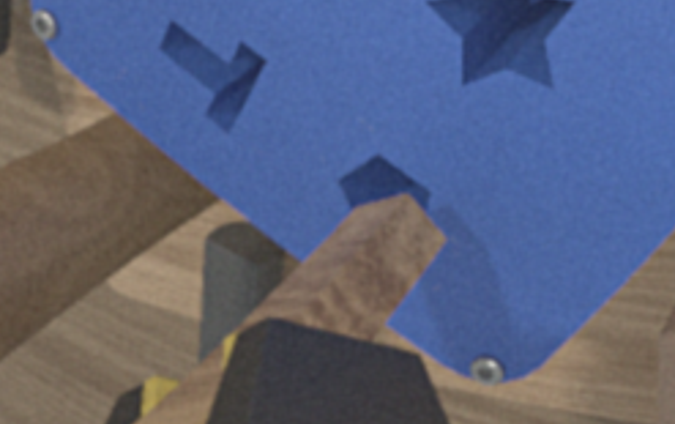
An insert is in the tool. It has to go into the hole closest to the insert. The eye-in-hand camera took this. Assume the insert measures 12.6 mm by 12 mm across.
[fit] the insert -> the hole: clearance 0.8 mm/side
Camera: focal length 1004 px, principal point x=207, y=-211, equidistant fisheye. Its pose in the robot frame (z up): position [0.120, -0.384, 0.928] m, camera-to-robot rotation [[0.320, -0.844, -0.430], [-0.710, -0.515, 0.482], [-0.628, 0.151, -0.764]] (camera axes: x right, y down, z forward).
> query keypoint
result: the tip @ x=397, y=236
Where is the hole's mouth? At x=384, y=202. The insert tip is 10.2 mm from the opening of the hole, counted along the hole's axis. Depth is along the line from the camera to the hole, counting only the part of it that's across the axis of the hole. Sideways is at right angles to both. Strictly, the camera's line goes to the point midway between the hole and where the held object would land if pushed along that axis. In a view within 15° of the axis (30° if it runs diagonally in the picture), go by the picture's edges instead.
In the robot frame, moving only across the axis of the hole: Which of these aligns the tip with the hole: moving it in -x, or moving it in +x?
-x
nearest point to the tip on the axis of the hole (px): x=349, y=240
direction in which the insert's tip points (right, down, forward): [0.52, -0.08, 0.85]
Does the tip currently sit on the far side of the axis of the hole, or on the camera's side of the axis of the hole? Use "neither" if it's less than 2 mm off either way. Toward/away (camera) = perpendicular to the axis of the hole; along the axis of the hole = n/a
camera's side
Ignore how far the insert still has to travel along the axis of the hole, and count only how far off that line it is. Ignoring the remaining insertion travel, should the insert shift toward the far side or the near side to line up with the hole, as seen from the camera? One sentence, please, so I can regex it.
It should shift toward the far side.
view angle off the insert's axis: 36°
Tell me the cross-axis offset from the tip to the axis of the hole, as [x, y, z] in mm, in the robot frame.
[-5.8, 4.7, 0.4]
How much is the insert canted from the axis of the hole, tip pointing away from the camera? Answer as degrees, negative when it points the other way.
8
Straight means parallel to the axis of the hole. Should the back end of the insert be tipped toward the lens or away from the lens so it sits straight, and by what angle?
Away from the lens, 8°
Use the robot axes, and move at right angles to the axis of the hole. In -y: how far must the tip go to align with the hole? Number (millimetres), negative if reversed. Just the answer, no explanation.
-5
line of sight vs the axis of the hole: 42°
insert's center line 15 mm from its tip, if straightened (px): x=341, y=303
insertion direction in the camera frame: [0.57, -0.19, 0.80]
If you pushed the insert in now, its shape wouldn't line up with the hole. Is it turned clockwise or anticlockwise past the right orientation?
It's turned clockwise past it.
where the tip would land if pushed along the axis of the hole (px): x=430, y=196
